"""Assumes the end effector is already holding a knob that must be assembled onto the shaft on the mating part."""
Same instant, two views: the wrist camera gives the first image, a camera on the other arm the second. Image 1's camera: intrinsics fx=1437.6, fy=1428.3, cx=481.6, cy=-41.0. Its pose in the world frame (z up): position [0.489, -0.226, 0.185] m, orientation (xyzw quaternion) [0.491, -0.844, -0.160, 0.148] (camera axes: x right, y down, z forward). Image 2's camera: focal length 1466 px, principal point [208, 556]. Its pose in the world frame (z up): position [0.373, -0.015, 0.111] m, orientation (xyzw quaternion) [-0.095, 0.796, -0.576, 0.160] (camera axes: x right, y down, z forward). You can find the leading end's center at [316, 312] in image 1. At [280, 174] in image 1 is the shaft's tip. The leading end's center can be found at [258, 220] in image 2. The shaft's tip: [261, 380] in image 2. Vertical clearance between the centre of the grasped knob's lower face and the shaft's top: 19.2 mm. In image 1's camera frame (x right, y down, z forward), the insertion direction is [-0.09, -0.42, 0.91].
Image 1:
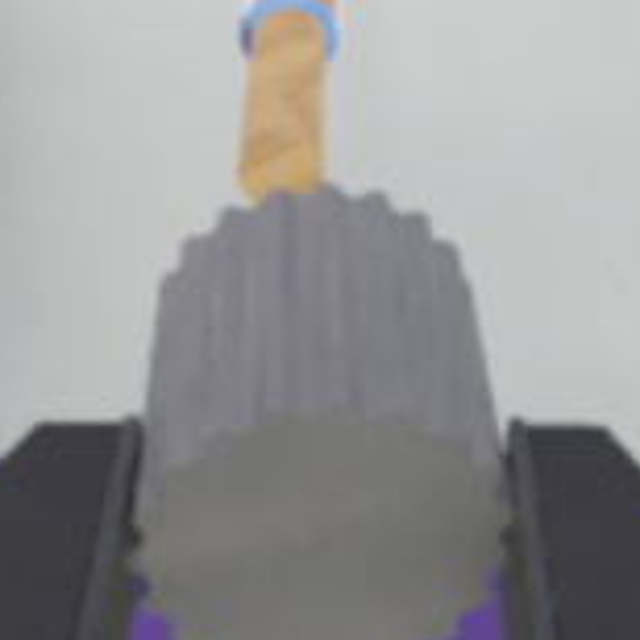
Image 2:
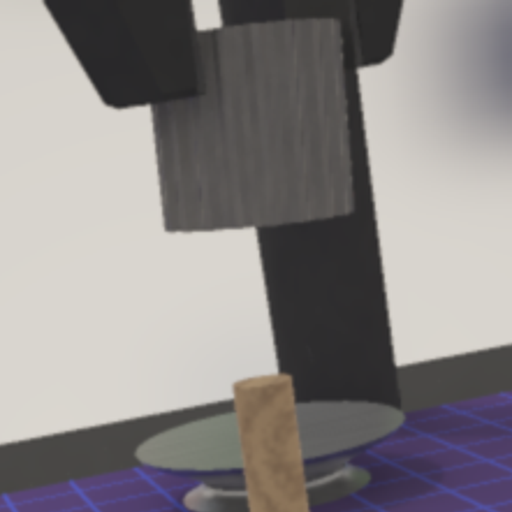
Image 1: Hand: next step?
Swing the knob's back end 2° left, pivoting on its leading end. Shift the knob 3 mm left. Then guide it straight on.

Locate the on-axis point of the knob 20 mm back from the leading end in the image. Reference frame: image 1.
[324, 523]

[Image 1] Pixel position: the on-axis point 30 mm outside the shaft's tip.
[264, 420]

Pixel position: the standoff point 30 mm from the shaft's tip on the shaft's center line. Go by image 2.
[227, 132]

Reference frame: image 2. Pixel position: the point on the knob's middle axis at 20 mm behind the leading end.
[242, 48]

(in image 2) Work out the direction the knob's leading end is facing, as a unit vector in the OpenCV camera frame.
[0.10, 0.95, 0.28]

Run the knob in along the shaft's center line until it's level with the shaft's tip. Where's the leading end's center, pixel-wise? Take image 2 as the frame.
[279, 375]

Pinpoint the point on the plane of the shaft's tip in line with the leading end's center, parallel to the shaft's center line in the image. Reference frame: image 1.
[318, 171]
